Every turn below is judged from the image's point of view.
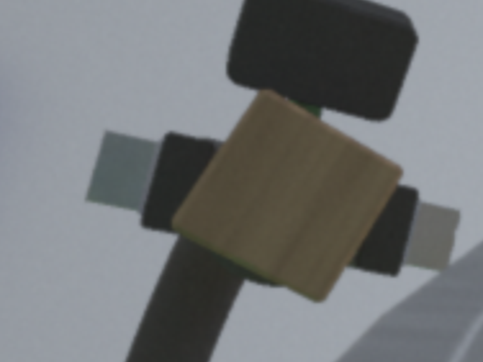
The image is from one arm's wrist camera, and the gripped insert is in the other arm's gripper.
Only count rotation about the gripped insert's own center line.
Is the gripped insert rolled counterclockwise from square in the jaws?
No
